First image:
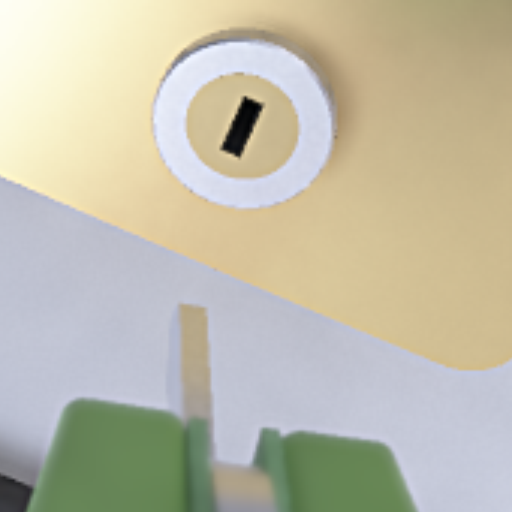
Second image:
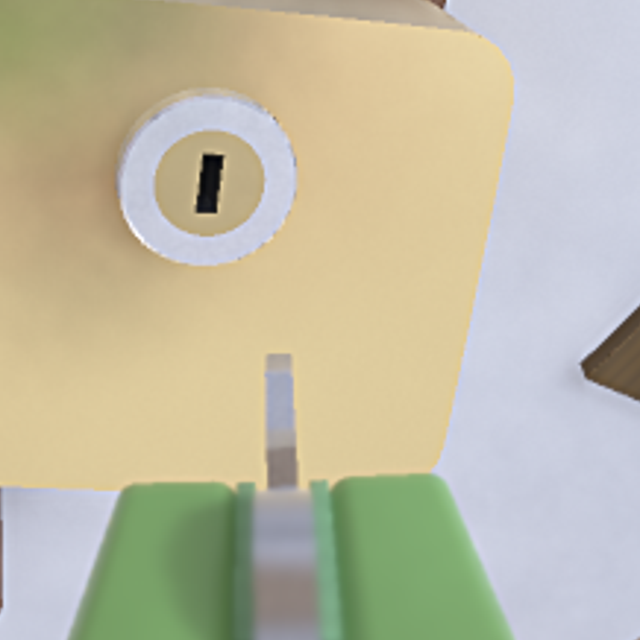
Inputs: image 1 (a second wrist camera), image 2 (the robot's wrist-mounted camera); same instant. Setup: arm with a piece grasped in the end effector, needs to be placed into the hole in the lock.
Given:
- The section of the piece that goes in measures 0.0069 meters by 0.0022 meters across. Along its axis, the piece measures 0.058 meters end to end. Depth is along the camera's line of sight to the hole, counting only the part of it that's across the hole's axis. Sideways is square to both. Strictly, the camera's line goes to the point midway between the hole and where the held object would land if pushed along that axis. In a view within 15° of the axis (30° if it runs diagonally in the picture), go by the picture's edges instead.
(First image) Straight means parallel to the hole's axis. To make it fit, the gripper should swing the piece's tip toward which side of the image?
Right

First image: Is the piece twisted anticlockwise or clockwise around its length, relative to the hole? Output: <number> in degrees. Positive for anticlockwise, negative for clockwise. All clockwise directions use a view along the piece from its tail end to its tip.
10

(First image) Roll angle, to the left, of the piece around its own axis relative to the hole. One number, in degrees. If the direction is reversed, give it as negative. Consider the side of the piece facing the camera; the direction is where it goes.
10

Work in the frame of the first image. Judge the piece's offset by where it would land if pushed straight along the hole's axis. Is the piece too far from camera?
No

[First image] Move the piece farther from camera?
Yes

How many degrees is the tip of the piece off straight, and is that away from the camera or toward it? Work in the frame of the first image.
4°, away from the camera

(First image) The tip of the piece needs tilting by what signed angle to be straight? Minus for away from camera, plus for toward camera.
+4°
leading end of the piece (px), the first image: [184, 322]
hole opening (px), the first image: [242, 127]
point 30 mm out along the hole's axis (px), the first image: [198, 249]
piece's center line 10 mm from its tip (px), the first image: [186, 387]
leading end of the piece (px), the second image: [278, 364]
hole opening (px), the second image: [209, 183]
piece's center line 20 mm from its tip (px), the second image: [283, 497]
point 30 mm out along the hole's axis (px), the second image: [258, 284]
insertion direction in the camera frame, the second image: [-0.19, -0.32, 0.93]
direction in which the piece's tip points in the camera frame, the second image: [-0.01, -0.38, 0.93]
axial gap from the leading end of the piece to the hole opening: 44.9 mm
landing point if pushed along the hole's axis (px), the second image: [200, 193]
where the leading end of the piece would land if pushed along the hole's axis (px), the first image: [253, 120]
